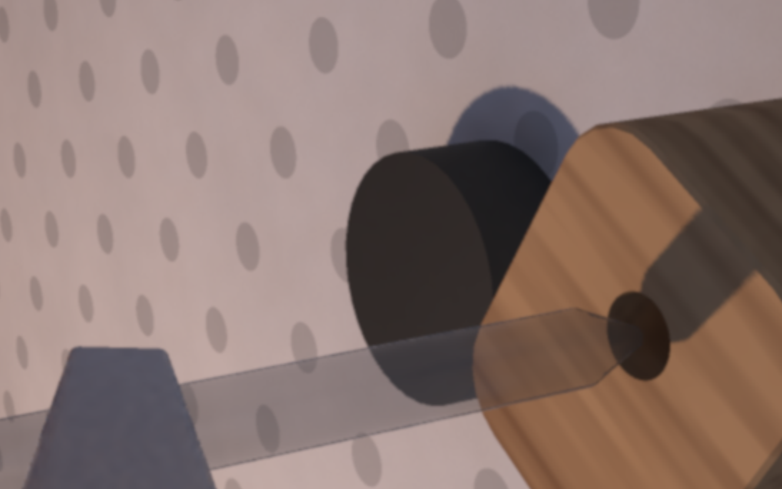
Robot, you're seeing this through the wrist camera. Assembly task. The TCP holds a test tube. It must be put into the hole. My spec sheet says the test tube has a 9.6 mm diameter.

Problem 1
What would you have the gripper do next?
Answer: It's lined up and straight, so push it straight in.
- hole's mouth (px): [637, 336]
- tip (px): [636, 336]
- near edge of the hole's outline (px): [668, 329]
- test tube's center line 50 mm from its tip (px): [272, 411]
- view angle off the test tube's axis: 50°
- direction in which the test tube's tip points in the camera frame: [0.91, -0.14, 0.38]
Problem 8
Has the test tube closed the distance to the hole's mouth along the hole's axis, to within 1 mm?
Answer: yes
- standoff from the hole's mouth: 0.0002 m
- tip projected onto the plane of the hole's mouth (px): [637, 335]
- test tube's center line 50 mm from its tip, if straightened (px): [272, 413]
